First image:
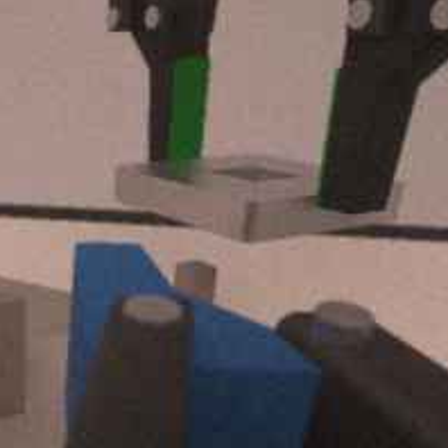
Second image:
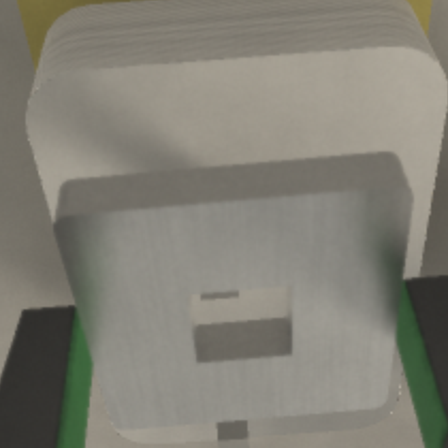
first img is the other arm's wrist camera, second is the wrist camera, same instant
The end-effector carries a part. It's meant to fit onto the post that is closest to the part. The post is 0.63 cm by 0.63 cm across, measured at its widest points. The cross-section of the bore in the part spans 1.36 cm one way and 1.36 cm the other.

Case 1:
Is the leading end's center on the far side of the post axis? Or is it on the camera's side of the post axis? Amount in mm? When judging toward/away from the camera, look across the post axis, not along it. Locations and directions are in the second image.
10 mm to the camera's side
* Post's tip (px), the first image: (196, 265)
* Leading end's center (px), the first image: (249, 209)
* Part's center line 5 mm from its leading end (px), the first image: (252, 185)
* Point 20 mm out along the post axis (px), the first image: (206, 171)
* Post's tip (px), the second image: (218, 285)
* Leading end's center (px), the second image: (238, 288)
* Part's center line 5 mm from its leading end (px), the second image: (241, 313)
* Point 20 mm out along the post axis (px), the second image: (223, 380)
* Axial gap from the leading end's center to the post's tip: 12 mm
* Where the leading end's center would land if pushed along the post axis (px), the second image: (234, 234)
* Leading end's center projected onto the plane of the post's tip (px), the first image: (242, 263)
